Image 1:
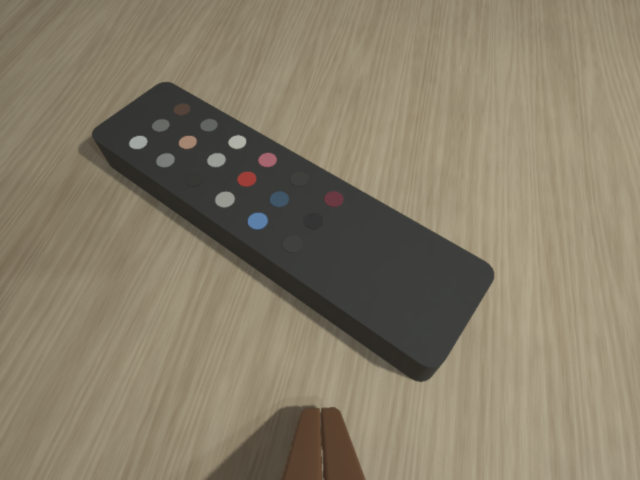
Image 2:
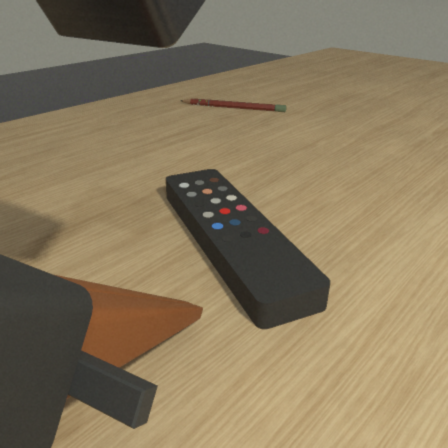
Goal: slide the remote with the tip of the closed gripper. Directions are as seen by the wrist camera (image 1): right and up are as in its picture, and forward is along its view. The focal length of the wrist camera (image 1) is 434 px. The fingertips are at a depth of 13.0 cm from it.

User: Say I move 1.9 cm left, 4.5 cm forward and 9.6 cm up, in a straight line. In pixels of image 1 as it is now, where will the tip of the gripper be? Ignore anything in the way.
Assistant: (274, 132)

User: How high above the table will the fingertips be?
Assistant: 1.9 cm

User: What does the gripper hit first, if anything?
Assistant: The remote

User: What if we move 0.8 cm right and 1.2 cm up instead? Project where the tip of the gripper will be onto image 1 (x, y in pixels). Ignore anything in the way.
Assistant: (347, 372)

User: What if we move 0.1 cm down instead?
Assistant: (320, 418)

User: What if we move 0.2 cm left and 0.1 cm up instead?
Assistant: (315, 412)

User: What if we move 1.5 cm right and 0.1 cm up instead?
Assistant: (371, 410)

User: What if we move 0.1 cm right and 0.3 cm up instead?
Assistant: (325, 403)
